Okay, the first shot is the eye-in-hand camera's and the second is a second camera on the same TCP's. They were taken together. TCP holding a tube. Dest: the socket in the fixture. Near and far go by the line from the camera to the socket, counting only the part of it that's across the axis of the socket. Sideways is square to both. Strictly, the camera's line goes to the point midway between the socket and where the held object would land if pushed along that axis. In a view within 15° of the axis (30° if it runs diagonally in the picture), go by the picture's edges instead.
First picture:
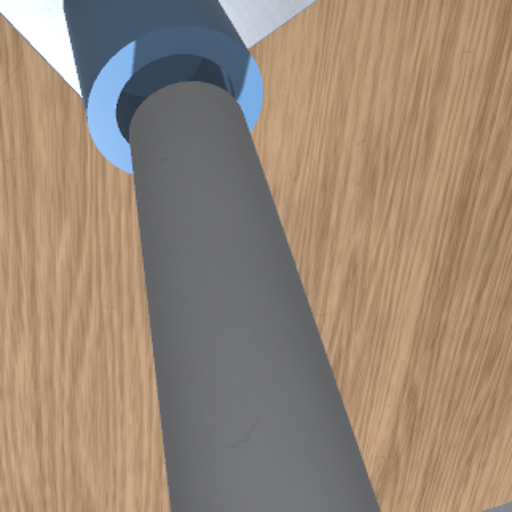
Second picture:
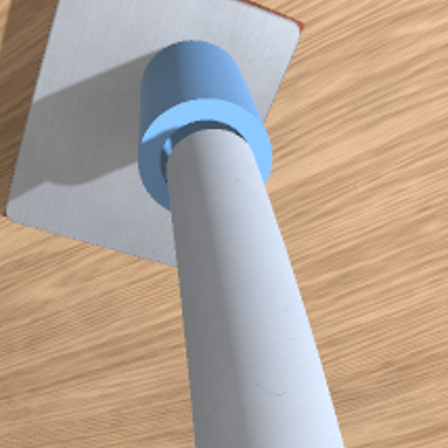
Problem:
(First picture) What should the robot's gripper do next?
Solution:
Tilt the tube's rear end 5° right and 3° away from the camera, pivoting on its leading end. Move the tube 1.9 mm towards the camera. Then push it straight in.
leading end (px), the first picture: (186, 132)
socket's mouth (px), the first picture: (175, 108)
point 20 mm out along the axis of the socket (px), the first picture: (196, 162)
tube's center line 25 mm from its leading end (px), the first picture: (203, 206)
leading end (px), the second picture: (210, 168)
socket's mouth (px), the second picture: (205, 161)
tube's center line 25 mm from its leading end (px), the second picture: (224, 225)
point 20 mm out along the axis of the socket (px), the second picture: (211, 197)
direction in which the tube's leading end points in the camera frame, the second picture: [0.01, -0.60, 0.80]
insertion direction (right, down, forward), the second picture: [0.06, -0.53, 0.85]
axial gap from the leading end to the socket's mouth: 7.2 mm
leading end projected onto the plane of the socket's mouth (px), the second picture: (208, 156)
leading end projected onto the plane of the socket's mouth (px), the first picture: (179, 114)
